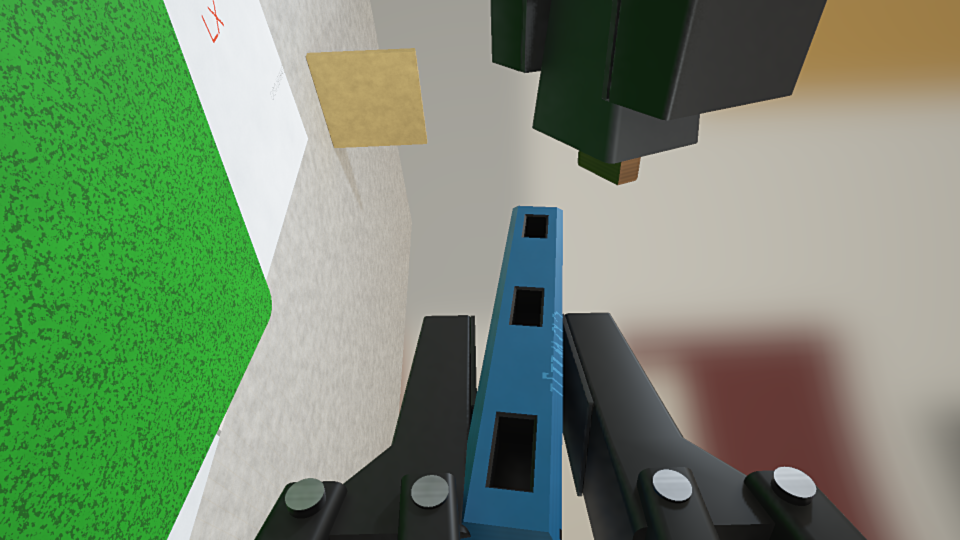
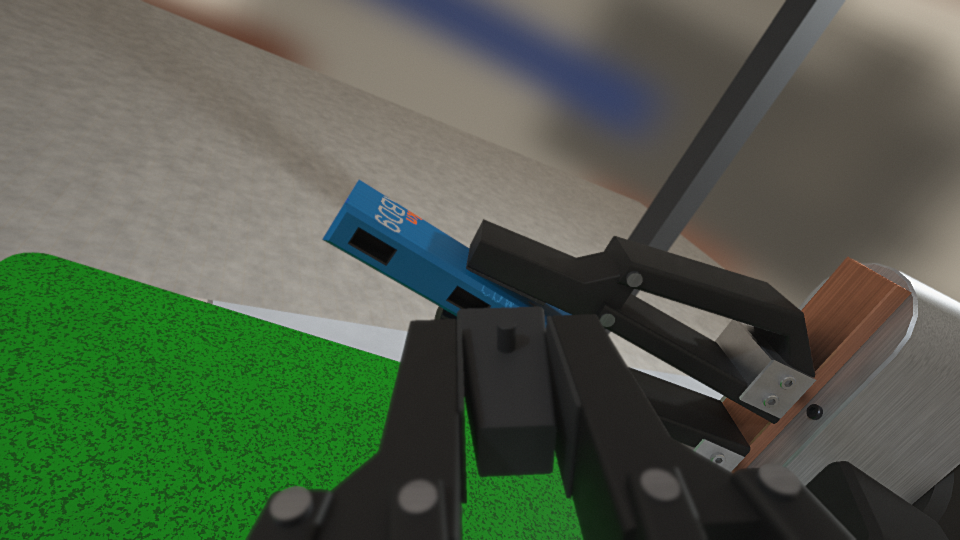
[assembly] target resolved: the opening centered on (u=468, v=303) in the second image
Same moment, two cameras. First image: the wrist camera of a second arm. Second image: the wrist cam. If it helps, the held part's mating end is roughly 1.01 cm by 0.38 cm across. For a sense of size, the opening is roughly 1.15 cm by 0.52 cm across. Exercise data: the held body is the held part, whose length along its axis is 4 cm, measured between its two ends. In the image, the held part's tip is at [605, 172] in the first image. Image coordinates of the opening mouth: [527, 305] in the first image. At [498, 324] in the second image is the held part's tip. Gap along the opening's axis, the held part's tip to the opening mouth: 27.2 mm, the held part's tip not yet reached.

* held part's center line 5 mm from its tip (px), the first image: [609, 142]
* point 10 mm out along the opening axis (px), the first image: [529, 261]
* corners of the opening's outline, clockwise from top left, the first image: [516, 287], [542, 289], [540, 325], [511, 323]
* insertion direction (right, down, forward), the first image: [0.02, 0.84, 0.54]
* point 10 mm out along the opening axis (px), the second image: [469, 321]
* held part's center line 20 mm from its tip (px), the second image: [505, 377]
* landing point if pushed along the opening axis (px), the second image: [490, 273]
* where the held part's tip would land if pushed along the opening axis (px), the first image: [589, 308]
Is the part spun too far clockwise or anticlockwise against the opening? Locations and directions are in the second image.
anticlockwise
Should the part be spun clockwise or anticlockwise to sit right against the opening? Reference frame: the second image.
clockwise
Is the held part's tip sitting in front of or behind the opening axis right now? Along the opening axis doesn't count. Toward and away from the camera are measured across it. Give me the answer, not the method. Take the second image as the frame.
in front
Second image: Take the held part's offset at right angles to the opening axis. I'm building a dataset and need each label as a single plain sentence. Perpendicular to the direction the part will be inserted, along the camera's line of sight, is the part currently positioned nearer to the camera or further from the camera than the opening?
It is positioned nearer to the camera.
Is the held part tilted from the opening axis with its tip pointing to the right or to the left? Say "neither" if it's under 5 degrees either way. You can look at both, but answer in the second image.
neither
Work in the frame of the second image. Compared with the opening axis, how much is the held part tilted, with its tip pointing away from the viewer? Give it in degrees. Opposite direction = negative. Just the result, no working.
0
